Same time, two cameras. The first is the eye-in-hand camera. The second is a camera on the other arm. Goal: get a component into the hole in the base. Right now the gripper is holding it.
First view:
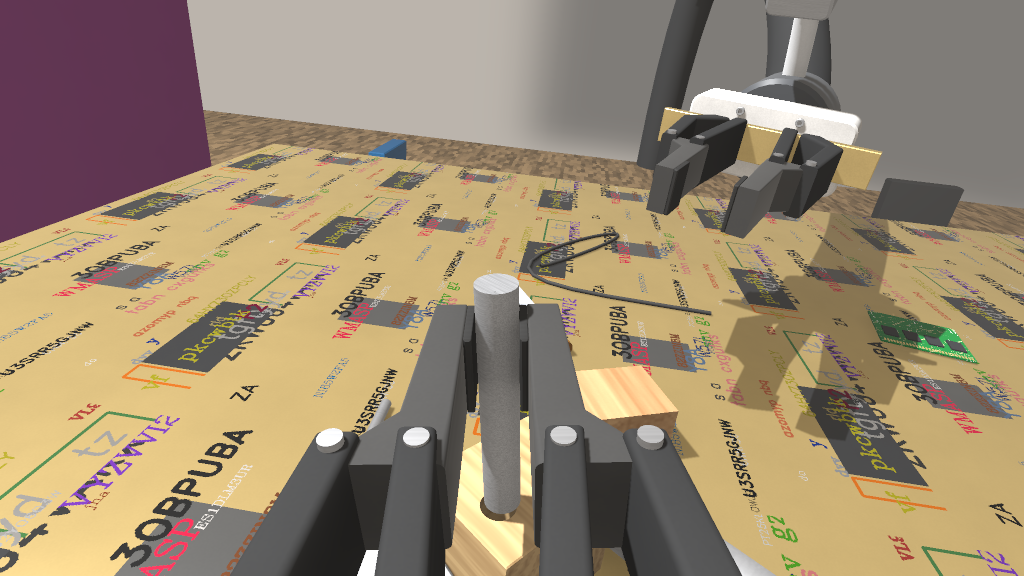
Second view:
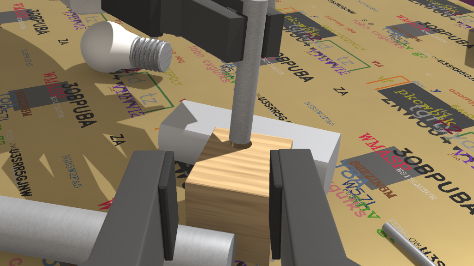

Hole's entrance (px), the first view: (498, 505)
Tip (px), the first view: (502, 498)
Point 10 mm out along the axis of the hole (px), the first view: (500, 482)
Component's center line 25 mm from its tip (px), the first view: (500, 438)
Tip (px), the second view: (239, 138)
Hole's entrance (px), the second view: (241, 143)
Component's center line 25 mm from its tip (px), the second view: (244, 96)
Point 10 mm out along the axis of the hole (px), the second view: (241, 127)
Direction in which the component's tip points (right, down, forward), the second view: [-0.10, 0.88, 0.46]
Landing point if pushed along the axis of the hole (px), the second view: (239, 143)
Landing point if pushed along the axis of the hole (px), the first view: (501, 506)

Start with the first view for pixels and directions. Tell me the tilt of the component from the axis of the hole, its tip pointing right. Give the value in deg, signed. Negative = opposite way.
5.8

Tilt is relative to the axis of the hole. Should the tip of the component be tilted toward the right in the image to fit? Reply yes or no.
no

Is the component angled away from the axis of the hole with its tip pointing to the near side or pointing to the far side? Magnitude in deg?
1.9° to the far side

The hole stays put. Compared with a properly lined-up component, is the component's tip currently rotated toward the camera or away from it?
The tip is rotated 1.9° away from the camera.

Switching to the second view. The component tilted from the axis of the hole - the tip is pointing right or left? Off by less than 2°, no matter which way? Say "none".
Left

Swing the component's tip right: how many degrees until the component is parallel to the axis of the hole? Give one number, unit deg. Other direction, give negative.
4.1
